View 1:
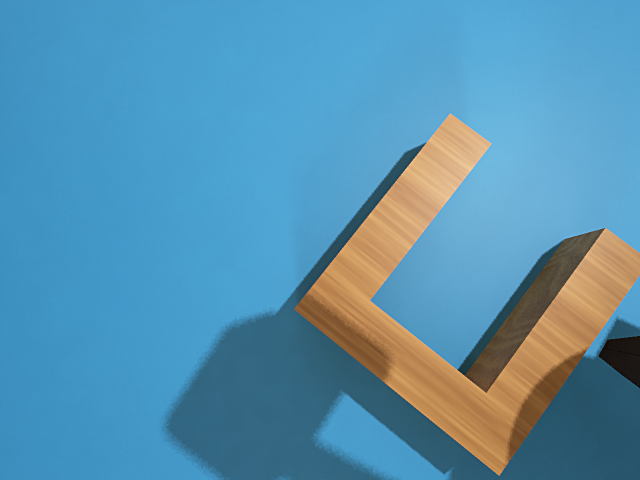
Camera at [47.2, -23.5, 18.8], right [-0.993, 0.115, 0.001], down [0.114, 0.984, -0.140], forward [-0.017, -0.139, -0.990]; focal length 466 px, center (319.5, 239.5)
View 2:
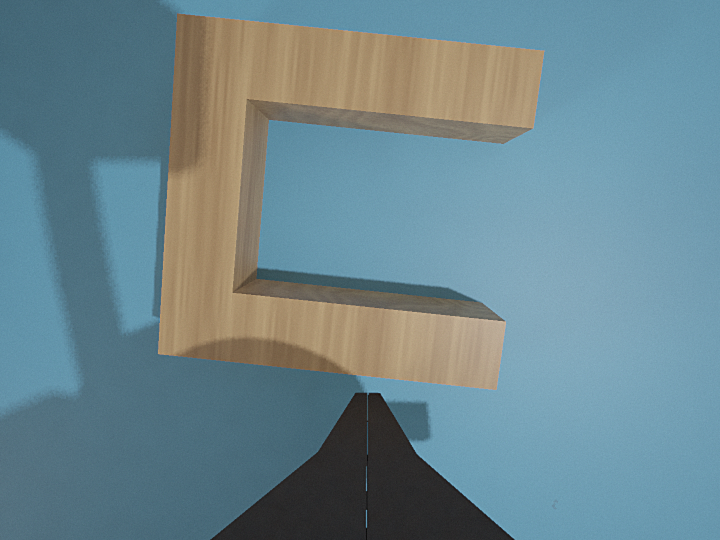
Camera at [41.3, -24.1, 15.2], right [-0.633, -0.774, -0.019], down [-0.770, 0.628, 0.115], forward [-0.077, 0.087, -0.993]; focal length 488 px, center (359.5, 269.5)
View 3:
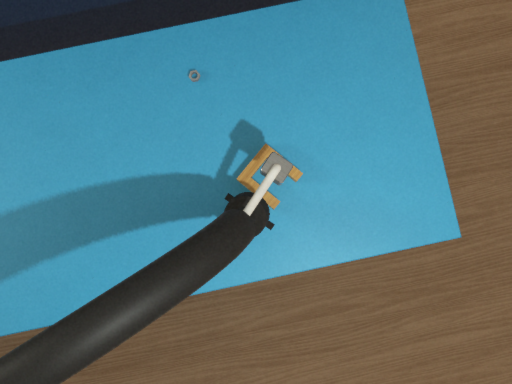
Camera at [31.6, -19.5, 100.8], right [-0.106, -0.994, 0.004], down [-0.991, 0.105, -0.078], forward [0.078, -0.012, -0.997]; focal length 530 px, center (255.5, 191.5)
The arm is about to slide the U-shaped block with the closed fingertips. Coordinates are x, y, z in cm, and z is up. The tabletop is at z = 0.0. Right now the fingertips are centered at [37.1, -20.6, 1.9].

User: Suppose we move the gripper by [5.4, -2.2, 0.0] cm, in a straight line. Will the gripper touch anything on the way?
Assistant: Yes

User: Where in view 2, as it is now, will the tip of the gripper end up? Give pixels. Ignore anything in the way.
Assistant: [302, 211]

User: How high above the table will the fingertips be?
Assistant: 1.9 cm
